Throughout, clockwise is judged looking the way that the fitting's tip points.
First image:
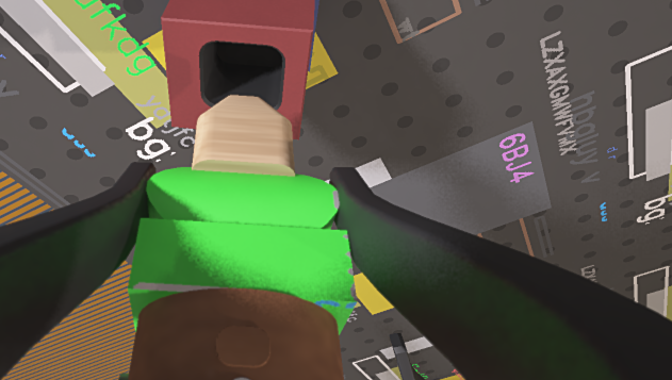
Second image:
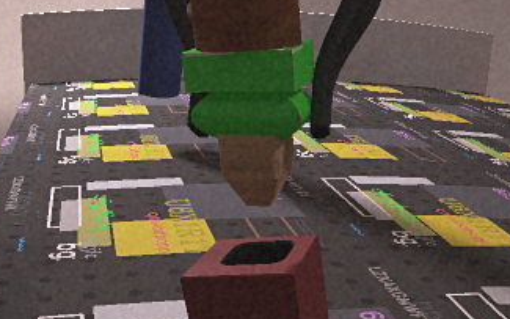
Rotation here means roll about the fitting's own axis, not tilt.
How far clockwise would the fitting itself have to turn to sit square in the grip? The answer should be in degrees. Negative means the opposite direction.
-3.6

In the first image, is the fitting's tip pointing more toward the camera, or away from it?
away
